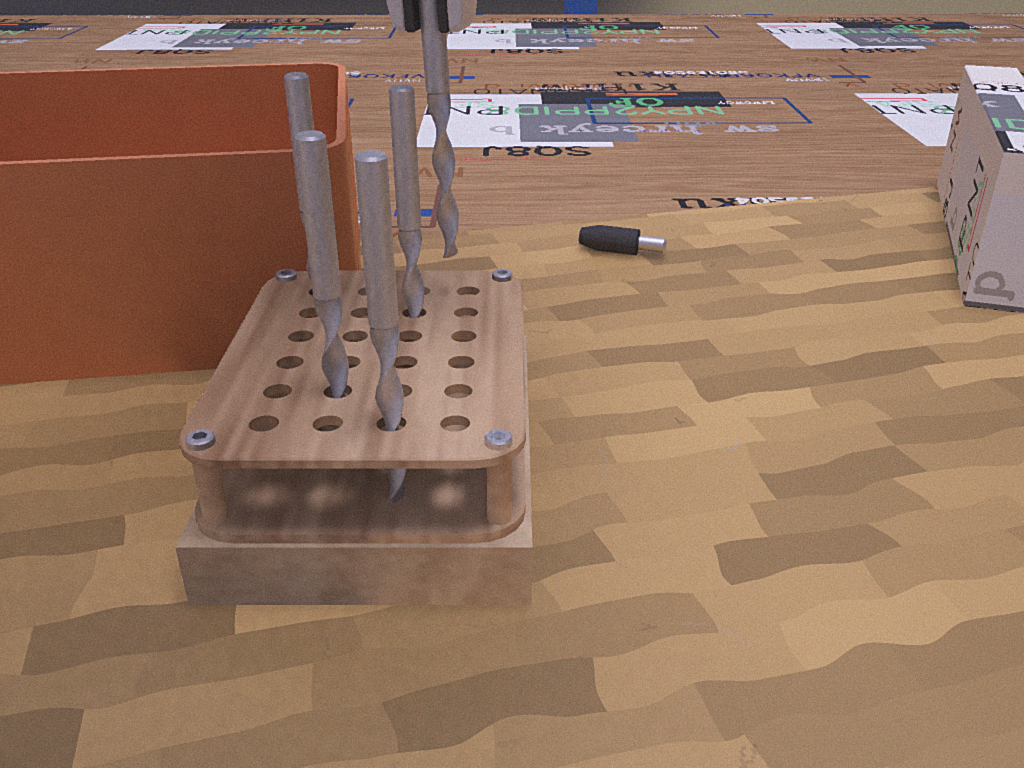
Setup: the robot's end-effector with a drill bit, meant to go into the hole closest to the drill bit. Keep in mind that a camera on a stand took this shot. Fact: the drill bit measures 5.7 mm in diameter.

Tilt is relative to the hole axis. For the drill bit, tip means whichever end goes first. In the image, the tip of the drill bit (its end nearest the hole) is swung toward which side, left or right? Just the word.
right
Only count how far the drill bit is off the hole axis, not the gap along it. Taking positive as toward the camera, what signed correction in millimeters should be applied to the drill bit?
-1 mm
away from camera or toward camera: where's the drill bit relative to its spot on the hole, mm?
toward camera, 1 mm
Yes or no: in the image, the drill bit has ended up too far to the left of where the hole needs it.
Yes
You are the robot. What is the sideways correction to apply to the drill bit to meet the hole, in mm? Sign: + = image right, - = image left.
+4 mm
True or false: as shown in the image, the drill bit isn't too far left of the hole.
False
